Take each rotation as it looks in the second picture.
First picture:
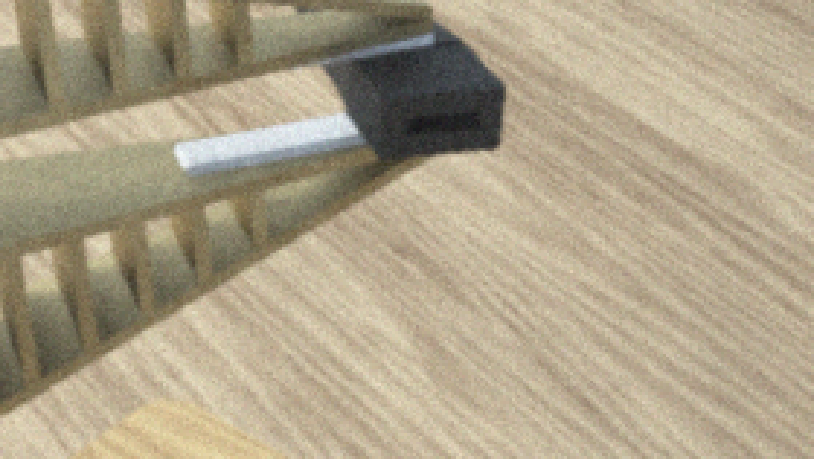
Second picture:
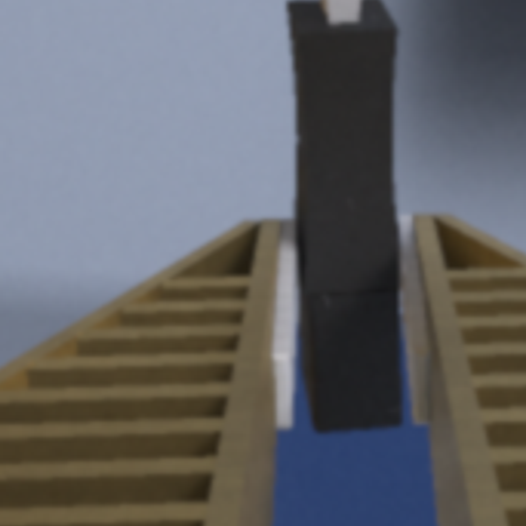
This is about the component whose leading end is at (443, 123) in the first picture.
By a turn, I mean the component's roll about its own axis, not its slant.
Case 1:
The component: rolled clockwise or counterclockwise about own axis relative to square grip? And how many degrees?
counterclockwise, 5.8°
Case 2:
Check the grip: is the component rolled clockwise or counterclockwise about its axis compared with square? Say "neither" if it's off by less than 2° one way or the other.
counterclockwise
